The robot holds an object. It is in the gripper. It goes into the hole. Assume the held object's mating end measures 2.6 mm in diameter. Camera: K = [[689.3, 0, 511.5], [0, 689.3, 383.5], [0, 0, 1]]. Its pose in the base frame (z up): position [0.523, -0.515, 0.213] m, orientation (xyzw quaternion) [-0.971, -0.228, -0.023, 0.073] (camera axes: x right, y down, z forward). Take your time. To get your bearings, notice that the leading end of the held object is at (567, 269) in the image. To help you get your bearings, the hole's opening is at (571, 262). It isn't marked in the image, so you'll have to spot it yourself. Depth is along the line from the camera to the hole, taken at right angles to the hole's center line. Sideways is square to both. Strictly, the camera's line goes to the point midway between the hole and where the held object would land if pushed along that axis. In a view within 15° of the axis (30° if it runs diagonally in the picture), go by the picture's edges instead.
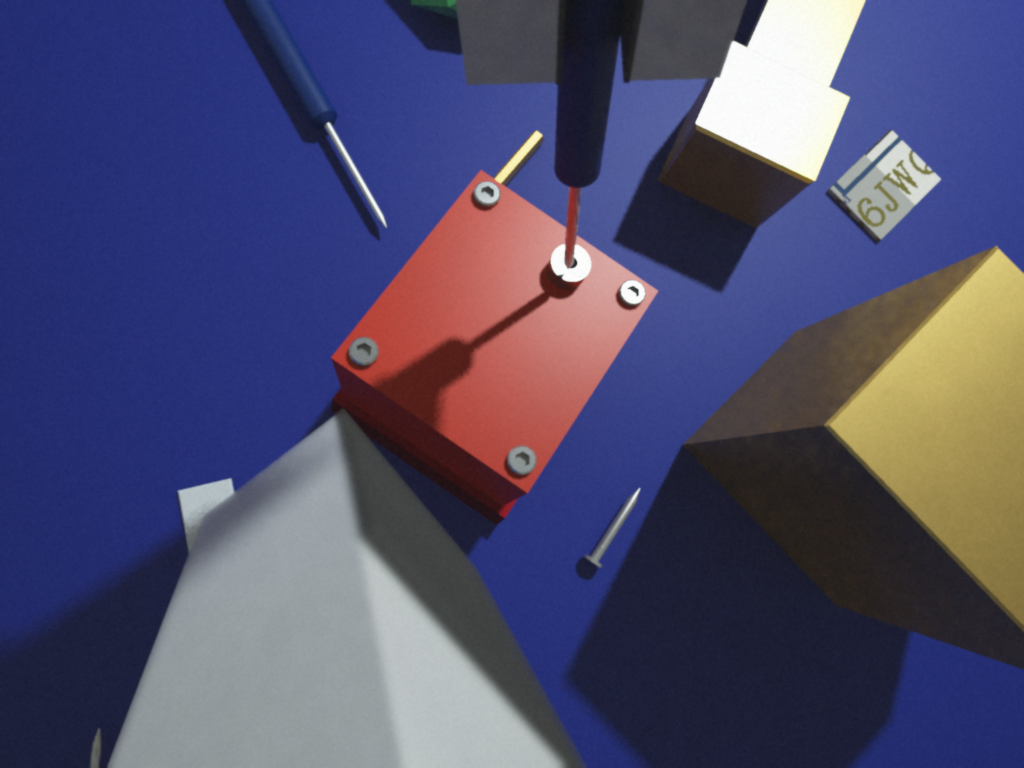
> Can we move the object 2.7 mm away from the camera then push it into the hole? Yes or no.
No. Tilt the object's back end 12 deg right, pivoting on its leading end. Then make that move, and slide it straight in.

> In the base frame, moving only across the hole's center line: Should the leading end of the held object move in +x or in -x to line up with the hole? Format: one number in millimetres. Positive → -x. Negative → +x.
0.0

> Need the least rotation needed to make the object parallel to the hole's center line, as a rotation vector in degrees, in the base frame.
[0, 12, -2]

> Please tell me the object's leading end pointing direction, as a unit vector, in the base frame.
[0.18, -0.13, -0.97]
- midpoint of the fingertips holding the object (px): (589, 32)
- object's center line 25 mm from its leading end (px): (573, 212)
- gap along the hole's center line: 1.2 mm
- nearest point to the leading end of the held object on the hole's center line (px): (572, 260)
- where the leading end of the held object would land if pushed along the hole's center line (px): (566, 271)
